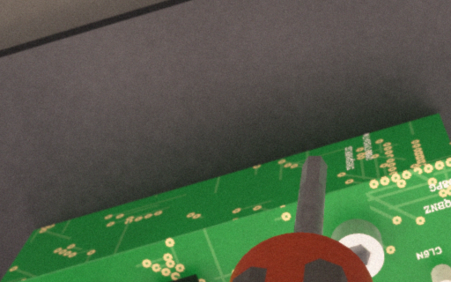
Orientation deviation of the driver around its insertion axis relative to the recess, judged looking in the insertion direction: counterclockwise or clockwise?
clockwise
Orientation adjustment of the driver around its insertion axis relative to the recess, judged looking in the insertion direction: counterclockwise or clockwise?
counterclockwise
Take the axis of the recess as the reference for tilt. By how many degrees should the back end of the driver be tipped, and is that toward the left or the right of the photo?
2°, toward the right.
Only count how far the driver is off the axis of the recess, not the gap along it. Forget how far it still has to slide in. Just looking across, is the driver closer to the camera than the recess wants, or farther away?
closer
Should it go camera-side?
No.
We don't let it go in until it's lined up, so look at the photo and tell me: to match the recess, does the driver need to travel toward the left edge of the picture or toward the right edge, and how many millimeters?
Toward the right edge, 6 mm
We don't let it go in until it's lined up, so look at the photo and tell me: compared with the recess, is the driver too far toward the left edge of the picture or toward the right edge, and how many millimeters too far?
Toward the left edge, 6 mm
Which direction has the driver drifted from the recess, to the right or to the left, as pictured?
It has drifted to the left.
